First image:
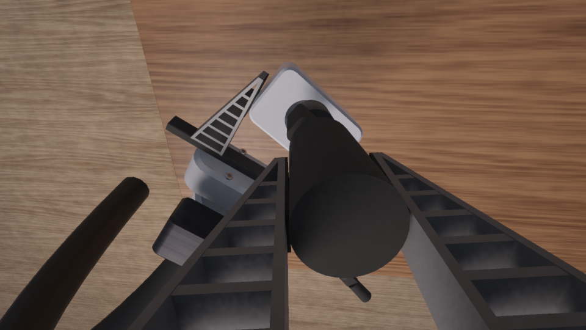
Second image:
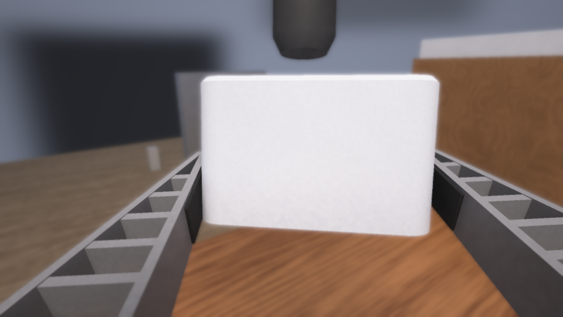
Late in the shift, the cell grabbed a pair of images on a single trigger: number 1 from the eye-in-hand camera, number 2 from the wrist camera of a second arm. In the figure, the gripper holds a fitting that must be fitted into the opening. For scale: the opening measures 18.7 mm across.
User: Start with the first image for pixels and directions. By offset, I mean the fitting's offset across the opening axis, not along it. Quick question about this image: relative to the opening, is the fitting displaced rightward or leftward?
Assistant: It's displaced rightward.
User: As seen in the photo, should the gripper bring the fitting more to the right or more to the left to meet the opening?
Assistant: It should bring it more to the left.
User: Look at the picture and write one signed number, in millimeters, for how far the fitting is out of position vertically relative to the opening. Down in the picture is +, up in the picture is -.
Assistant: -3.6 mm
